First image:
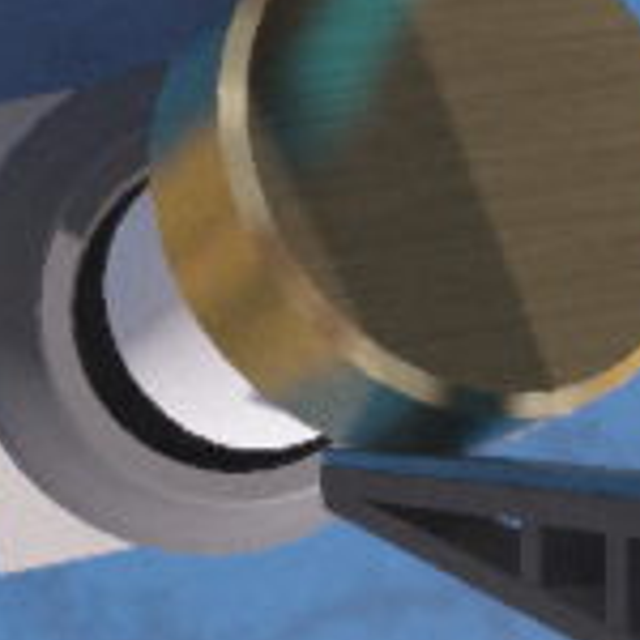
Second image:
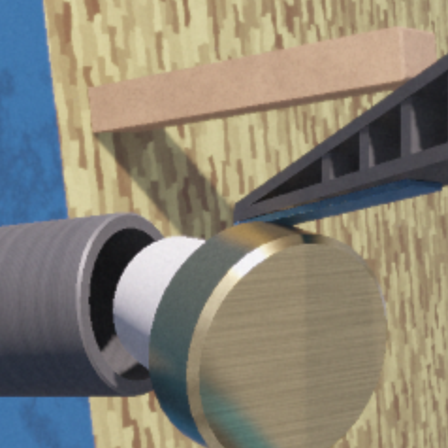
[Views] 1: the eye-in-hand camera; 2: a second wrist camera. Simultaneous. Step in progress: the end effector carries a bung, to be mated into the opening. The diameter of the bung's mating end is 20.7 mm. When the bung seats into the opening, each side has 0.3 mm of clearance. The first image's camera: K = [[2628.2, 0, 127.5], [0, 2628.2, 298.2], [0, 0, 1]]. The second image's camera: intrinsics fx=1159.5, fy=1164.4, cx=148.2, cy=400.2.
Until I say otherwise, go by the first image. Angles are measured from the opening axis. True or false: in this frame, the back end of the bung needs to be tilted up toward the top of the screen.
False
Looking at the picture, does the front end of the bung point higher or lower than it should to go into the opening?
lower
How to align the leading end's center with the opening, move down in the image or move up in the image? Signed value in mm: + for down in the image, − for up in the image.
0.1
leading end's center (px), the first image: (242, 304)
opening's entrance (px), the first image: (237, 306)
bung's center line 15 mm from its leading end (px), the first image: (357, 225)
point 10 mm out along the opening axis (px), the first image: (245, 306)
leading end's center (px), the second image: (172, 303)
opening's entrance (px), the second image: (135, 304)
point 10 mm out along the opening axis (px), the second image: (196, 301)
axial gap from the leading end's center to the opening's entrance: 6.1 mm
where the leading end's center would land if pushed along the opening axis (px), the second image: (135, 305)
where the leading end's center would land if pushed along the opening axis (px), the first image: (237, 303)
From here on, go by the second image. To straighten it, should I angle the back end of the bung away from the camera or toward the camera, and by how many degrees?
Away from the camera, 25 degrees
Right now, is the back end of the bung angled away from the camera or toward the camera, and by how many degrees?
Toward the camera, 25 degrees
